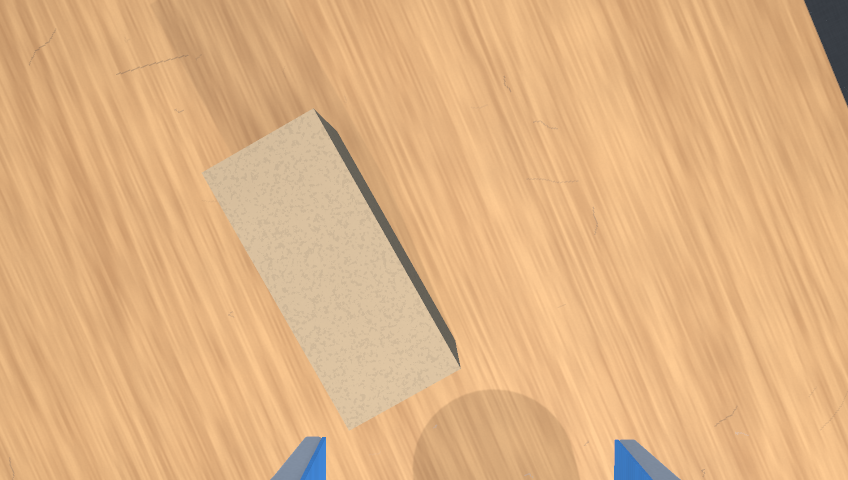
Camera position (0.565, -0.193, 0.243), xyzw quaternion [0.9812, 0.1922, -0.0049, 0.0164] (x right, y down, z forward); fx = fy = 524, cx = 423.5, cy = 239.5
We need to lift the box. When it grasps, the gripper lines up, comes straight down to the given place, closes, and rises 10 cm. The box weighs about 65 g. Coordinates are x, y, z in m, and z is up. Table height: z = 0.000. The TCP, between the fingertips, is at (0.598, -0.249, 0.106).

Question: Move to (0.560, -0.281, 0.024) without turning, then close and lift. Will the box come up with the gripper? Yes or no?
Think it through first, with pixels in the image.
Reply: Open fingertips: (253, 413) and (432, 414)
Their height above the table: 0.024 m
Way in: clear.
The fingers overlap it by 0.024 m from their tips.
They only catch its edge, so the first finger pushes it aside.
Answer: No
